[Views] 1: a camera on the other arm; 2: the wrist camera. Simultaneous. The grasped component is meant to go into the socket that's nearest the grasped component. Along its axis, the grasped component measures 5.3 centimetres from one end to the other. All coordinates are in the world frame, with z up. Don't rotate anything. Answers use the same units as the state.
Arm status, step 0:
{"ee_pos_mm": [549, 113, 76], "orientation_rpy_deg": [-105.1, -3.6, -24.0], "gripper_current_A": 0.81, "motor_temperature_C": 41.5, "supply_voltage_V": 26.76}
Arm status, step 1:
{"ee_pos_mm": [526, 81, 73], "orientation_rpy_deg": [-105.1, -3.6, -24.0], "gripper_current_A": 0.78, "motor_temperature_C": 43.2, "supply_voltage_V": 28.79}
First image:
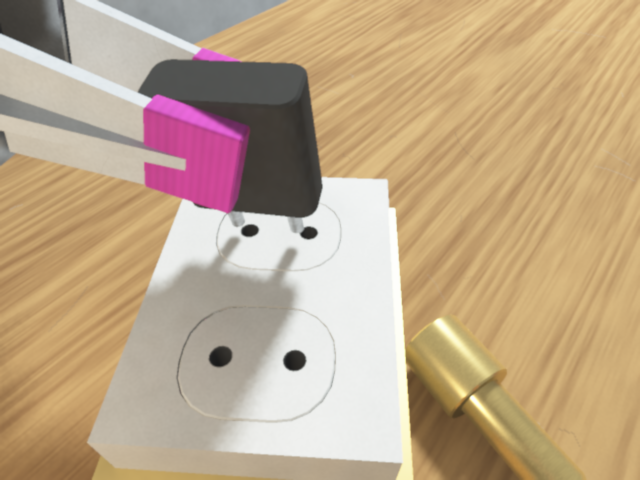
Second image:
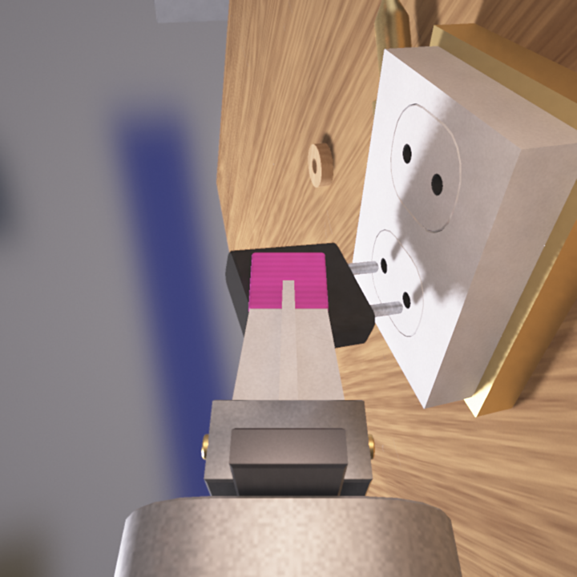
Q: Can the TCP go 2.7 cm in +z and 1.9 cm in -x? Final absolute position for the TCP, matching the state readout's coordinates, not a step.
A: [507, 81, 100]
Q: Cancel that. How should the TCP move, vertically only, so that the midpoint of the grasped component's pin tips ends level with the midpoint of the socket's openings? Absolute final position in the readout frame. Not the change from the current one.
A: [526, 81, 69]
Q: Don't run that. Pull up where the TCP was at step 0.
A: [549, 113, 76]
